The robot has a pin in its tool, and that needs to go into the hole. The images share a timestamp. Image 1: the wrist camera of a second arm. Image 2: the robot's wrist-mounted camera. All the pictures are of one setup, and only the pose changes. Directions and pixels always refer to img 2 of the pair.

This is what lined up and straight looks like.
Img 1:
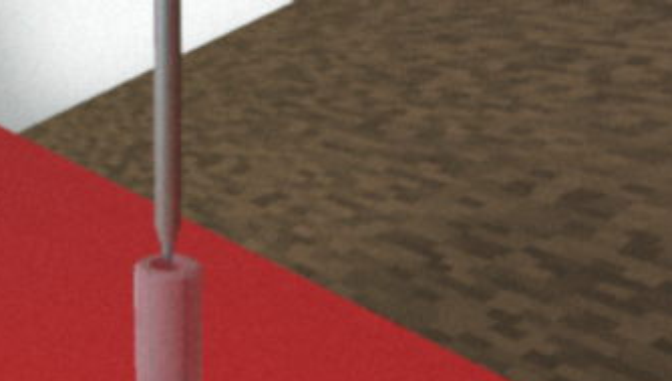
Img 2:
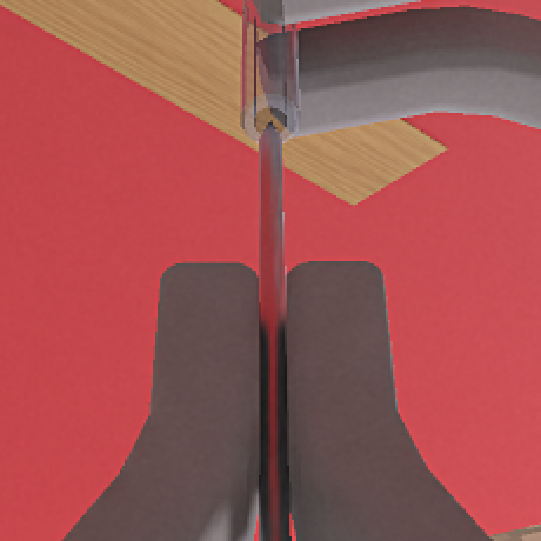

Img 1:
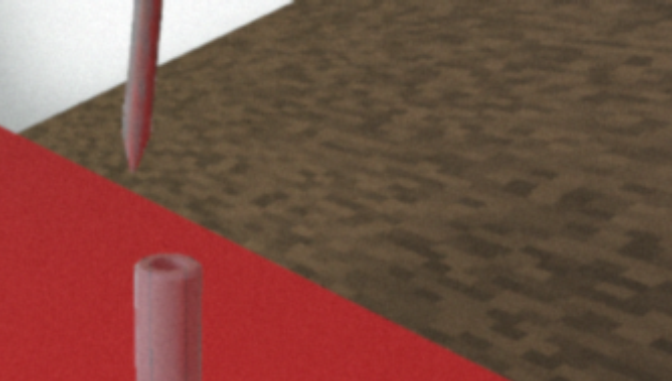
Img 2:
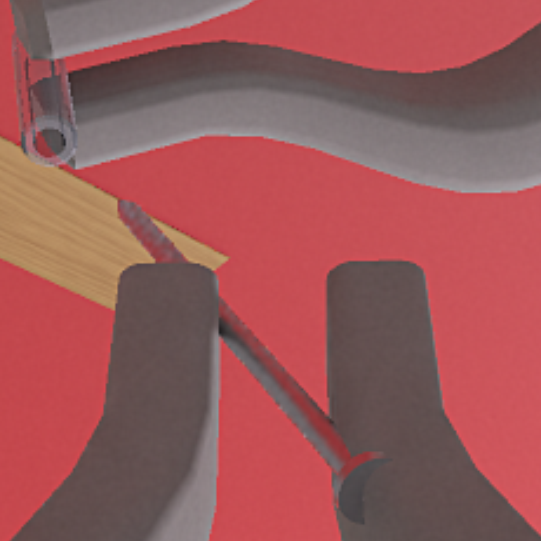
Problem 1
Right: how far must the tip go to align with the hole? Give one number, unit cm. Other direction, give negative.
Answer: -0.60

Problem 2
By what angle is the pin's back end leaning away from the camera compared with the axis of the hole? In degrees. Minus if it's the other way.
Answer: -6

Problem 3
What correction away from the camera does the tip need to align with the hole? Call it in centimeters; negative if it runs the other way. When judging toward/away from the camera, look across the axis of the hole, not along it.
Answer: -0.26

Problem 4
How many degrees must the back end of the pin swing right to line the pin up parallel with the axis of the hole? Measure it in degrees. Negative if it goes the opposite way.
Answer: -12

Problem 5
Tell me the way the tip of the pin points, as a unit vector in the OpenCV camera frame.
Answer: [-0.37, -0.40, 0.84]

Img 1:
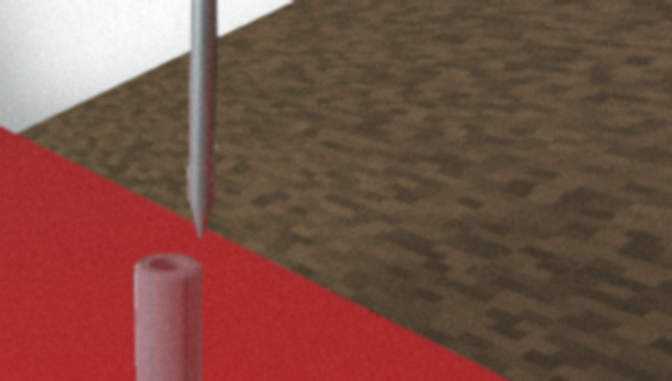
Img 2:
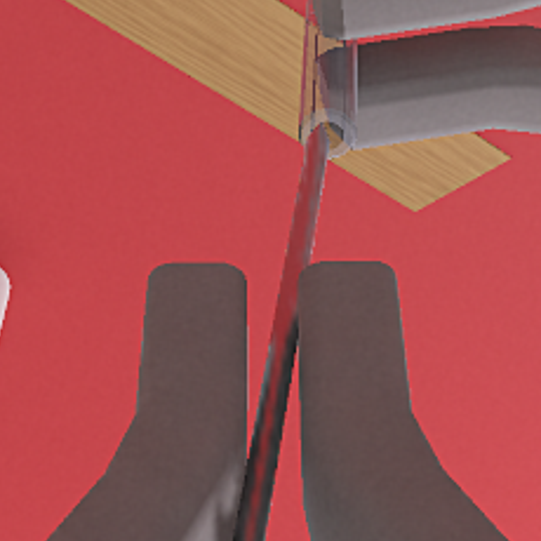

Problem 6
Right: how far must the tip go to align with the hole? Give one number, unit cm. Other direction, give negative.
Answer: 0.06

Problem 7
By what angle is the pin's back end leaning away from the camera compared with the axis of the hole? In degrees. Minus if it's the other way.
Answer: 0

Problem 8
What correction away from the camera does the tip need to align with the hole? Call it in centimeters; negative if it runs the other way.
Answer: 0.28

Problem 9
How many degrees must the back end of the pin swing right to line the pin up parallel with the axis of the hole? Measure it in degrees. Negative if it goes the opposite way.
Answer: 4

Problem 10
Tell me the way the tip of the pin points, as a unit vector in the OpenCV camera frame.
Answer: [0.11, -0.64, 0.76]

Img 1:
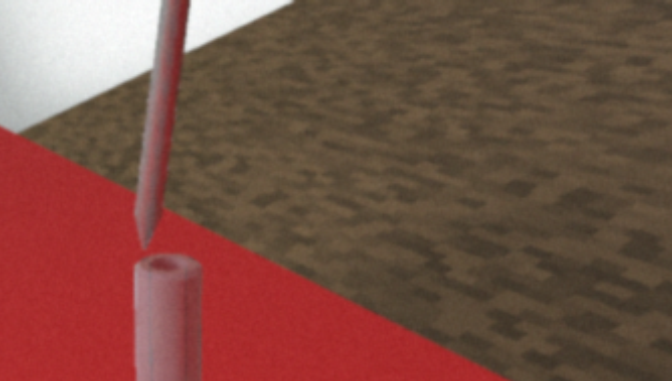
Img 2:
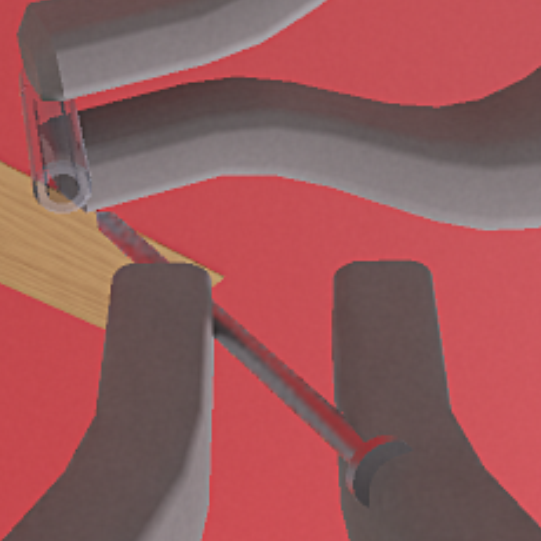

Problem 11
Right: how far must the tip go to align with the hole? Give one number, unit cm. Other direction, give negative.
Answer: -0.29

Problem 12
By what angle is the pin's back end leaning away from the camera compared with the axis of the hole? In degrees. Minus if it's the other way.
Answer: -8

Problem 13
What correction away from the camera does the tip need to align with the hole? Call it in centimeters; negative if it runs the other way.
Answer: -0.20

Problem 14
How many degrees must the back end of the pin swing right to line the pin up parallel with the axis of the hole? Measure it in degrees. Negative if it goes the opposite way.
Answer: -15

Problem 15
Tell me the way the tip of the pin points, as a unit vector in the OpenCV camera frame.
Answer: [-0.42, -0.37, 0.83]

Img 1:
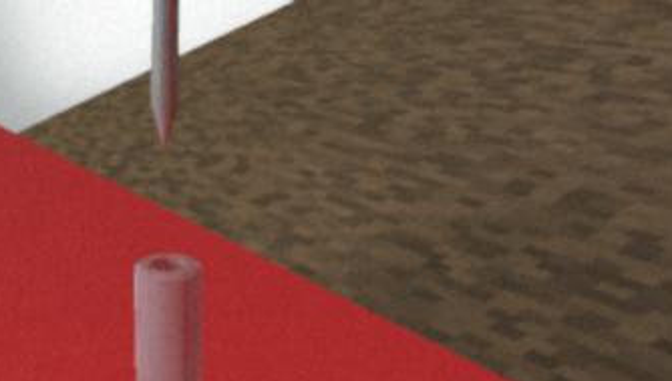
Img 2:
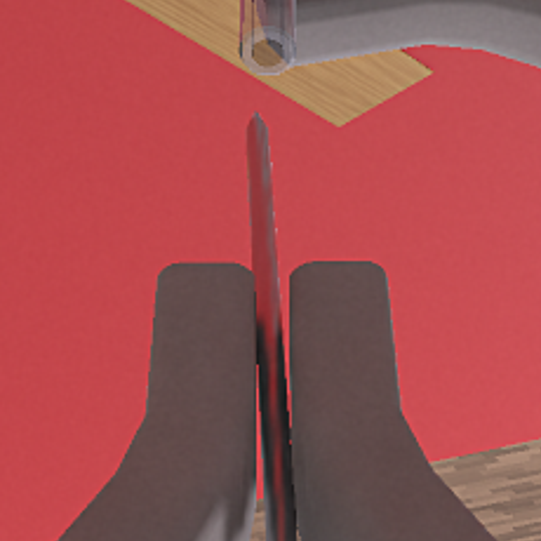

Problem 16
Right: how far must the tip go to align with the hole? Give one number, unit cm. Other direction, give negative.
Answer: 0.12

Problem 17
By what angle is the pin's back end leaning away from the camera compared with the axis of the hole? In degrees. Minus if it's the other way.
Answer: -1

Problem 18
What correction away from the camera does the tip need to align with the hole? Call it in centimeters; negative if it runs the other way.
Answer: -0.04

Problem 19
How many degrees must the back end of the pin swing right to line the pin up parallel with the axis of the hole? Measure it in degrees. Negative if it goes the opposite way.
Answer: -2

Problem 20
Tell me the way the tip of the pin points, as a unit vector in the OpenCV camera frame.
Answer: [-0.04, -0.67, 0.74]

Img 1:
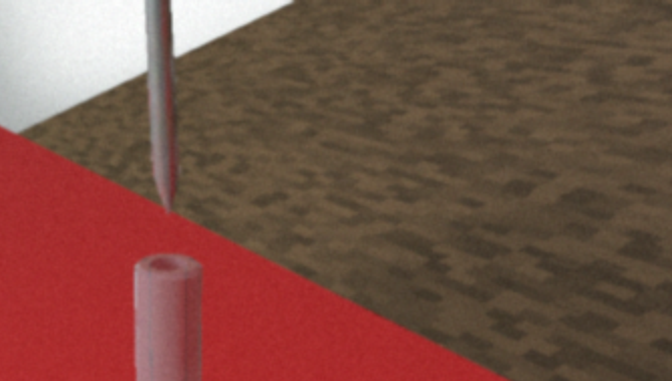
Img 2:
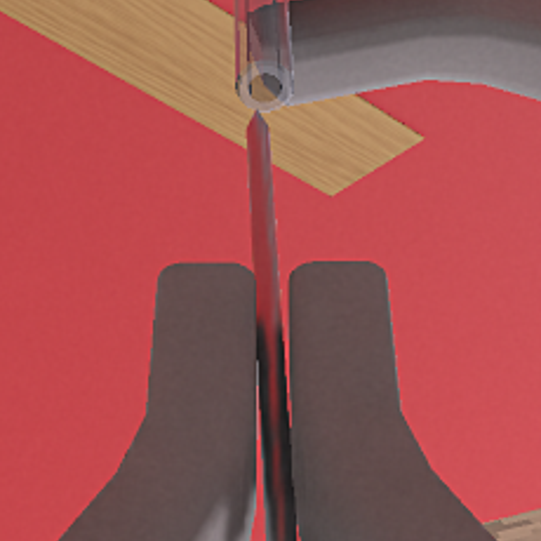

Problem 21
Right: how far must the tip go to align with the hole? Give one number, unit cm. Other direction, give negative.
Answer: 0.09

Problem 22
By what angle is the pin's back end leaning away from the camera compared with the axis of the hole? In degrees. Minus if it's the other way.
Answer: 3

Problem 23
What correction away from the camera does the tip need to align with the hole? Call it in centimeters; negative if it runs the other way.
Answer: 0.00

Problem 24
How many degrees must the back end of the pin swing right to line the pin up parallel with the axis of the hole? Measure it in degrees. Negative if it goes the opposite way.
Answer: -1

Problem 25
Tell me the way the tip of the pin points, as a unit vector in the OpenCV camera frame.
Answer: [-0.04, -0.67, 0.74]
